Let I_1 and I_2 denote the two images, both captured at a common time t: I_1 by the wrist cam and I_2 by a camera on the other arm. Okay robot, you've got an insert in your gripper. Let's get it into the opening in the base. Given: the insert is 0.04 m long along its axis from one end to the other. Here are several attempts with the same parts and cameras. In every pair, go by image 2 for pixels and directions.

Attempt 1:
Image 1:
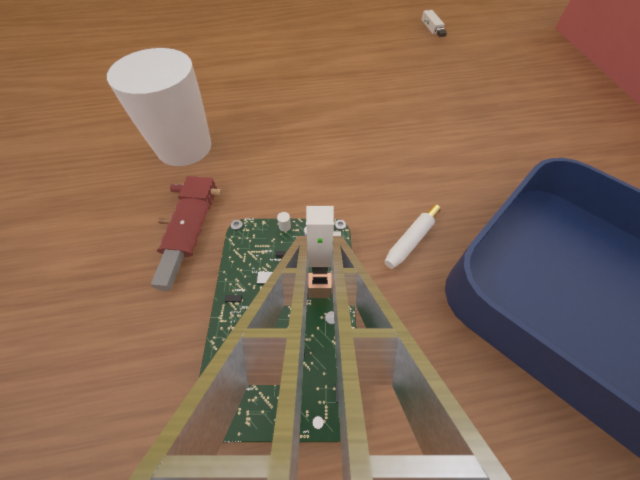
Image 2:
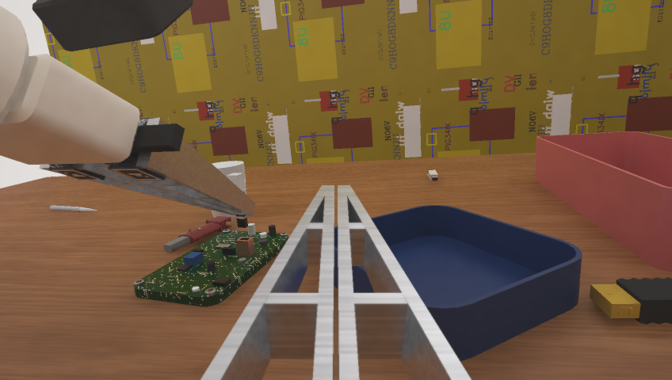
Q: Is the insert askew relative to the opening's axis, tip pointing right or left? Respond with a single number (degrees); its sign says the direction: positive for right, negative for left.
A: 0
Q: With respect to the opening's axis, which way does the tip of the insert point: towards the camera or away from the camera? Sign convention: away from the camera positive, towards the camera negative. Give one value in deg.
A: 0
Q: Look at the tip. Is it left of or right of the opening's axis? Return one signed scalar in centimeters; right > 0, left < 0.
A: 0.0
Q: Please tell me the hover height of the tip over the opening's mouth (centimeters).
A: 1.0 cm

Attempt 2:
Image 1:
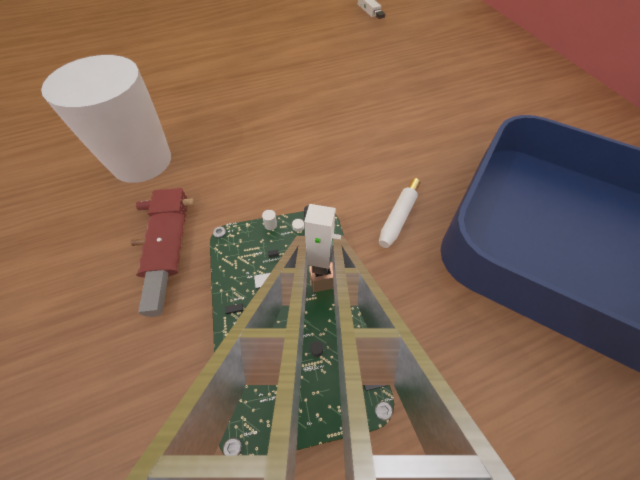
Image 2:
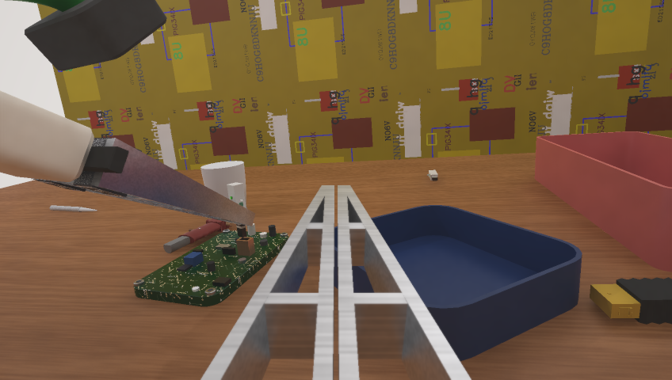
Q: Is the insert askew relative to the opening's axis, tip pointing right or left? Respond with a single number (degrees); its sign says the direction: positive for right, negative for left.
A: 0
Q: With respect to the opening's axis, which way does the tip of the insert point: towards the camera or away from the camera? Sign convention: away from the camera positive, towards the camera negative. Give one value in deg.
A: 0
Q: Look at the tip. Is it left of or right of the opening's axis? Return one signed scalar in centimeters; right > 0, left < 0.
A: -0.1
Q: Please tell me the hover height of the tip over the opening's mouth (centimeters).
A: 0.2 cm

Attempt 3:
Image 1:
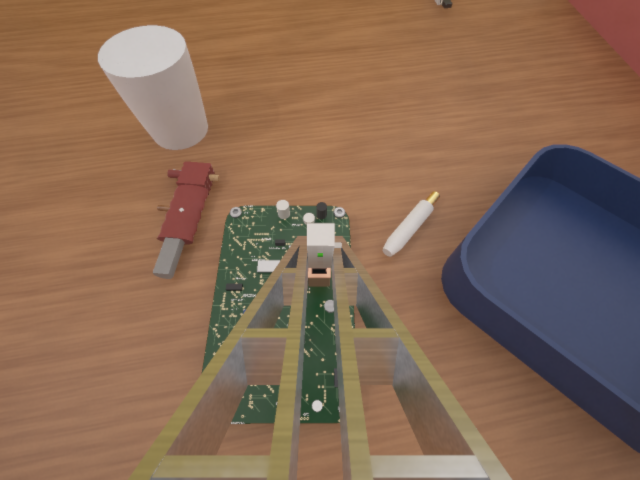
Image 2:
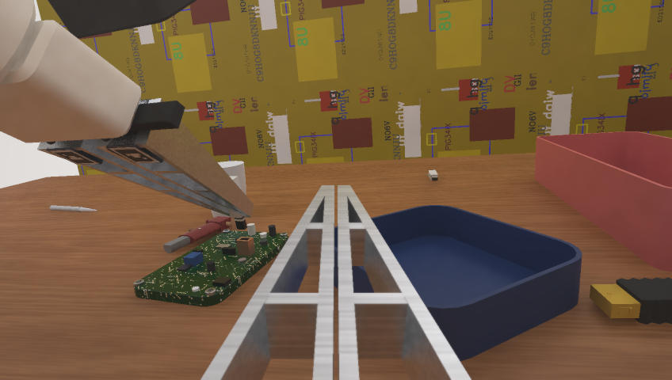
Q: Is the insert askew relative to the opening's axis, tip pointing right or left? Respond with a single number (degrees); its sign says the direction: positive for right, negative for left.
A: 5
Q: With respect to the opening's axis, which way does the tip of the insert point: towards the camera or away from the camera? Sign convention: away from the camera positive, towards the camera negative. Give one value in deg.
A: 8
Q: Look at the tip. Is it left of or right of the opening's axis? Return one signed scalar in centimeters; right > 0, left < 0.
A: -0.1
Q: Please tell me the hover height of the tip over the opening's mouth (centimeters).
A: 0.9 cm
